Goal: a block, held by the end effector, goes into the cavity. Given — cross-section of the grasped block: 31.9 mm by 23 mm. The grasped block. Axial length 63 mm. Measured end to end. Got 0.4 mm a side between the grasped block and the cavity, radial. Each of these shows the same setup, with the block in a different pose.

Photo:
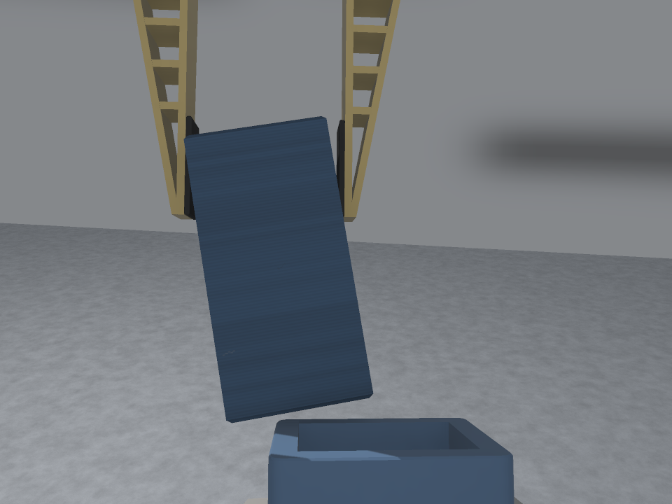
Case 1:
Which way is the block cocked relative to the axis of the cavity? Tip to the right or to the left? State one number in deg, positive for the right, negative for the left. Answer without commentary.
10
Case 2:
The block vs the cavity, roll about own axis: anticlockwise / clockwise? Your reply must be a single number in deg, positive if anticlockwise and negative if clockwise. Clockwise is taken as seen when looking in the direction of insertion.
1
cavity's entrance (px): (381, 435)
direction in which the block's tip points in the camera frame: [0.17, 0.98, -0.08]

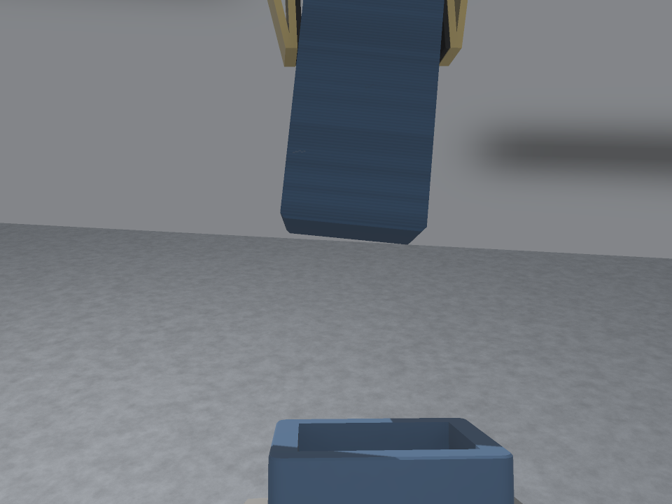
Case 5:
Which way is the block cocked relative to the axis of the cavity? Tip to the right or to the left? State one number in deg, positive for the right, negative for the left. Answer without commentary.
-5
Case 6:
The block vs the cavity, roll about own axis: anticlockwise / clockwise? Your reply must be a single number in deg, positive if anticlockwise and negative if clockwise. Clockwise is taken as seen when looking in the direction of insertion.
-2
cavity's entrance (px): (381, 435)
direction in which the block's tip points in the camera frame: [-0.09, 0.99, -0.13]

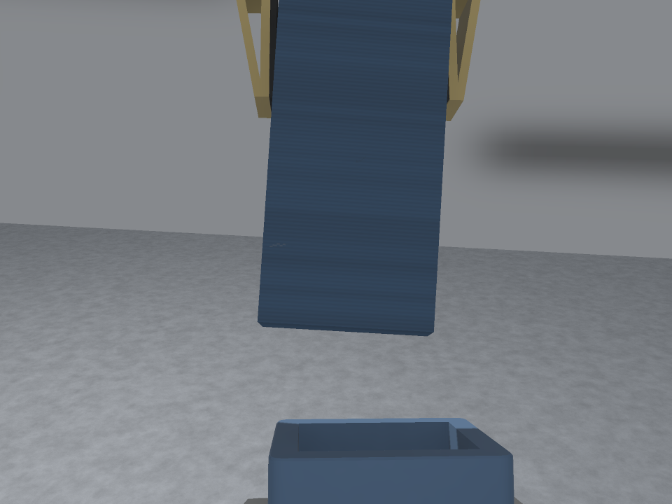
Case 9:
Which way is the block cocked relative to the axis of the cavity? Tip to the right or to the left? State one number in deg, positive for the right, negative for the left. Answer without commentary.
-4
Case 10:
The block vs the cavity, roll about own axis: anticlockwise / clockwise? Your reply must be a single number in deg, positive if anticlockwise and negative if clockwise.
0
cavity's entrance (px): (381, 435)
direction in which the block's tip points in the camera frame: [-0.06, 1.00, -0.04]

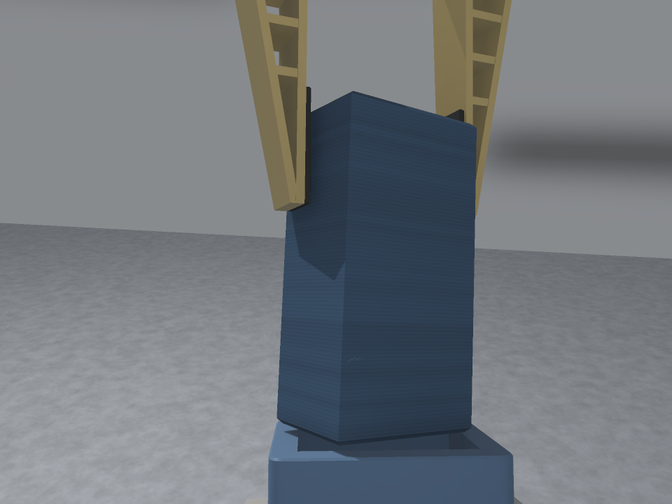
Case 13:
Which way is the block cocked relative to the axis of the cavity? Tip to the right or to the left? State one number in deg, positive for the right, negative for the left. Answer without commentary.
-2
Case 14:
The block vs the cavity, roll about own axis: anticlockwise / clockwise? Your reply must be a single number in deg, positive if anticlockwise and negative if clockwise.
30
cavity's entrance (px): (381, 435)
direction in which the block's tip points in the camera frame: [-0.04, 0.99, -0.09]

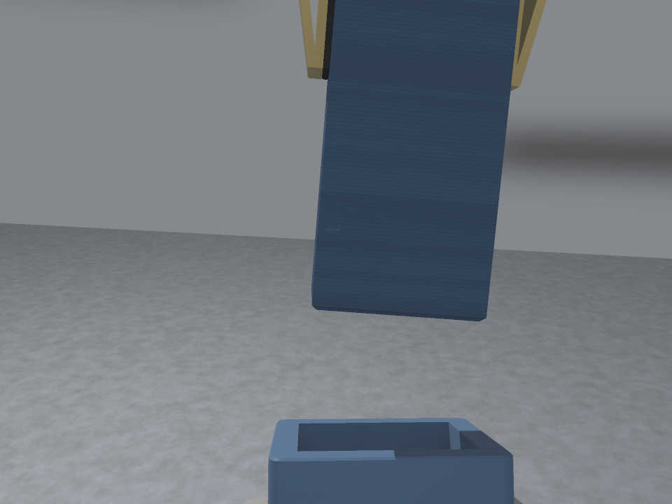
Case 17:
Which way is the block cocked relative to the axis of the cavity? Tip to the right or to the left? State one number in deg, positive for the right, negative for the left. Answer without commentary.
-5
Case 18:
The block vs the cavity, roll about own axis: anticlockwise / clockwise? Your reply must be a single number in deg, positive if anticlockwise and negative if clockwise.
0
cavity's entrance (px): (381, 435)
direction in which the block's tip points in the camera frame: [-0.08, 0.99, 0.09]

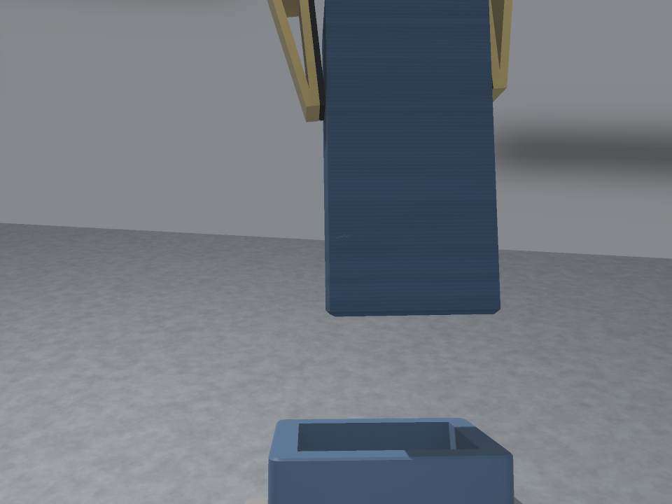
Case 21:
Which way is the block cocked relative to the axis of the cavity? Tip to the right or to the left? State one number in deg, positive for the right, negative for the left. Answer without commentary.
1
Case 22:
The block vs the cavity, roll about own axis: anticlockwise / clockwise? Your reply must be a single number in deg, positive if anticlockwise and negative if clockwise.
0
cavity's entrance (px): (381, 435)
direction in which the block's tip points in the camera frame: [0.02, 1.00, -0.08]
